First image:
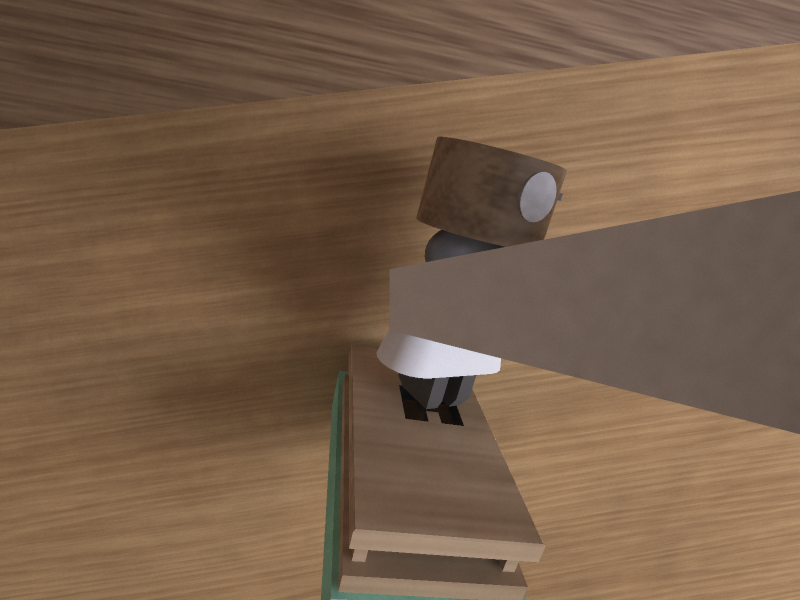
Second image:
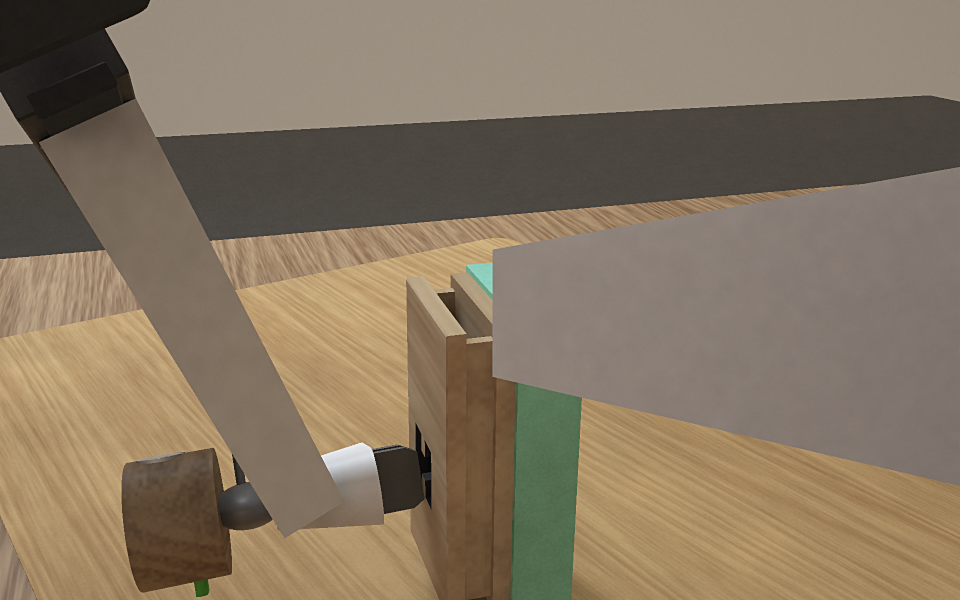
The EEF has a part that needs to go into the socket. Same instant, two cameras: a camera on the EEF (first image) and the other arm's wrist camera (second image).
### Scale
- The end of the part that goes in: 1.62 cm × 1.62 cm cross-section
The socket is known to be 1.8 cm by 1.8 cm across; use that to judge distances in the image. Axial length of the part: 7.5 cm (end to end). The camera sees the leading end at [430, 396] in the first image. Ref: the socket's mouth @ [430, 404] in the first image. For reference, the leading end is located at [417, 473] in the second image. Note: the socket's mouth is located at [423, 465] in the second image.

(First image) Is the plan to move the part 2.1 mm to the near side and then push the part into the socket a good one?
Not yet. Tilt the part's tail end 4° to the near side, pivoting on its leading end. Turn it 26° clockwise, as seen from its tail end. Then make that move, and slide it straight in.
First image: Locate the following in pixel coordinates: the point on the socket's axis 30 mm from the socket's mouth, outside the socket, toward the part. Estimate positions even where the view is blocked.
[454, 317]
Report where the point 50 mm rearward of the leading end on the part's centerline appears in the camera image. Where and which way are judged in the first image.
[475, 242]
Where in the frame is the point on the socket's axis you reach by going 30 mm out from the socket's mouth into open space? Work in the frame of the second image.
[314, 481]
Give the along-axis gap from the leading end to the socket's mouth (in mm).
1.7 mm
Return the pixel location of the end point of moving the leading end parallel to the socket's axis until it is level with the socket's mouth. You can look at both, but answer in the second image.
[423, 472]
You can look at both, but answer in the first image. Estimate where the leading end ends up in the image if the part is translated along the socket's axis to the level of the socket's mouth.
[429, 400]
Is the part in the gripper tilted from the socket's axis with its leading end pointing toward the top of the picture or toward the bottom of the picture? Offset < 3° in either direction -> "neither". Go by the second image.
neither
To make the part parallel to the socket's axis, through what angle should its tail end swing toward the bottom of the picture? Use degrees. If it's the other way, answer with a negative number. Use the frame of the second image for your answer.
-2
